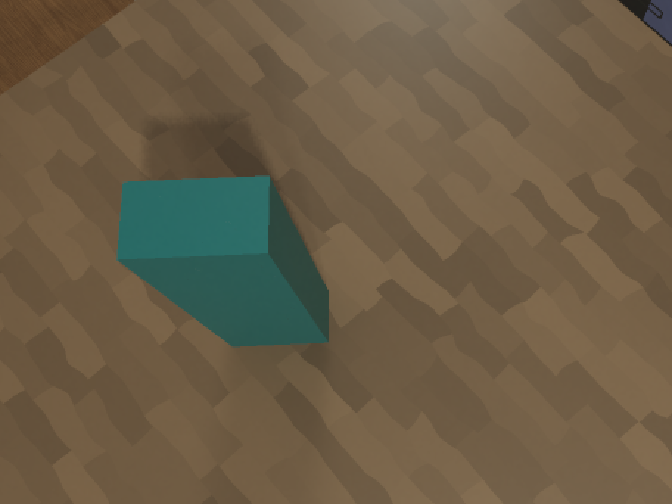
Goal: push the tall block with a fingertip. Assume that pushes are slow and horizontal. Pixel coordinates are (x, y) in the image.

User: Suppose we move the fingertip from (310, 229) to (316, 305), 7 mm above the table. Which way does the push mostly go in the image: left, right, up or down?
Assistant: down

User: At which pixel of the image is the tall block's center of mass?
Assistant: (247, 279)

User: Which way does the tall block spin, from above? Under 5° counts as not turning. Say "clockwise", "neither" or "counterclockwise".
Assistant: clockwise
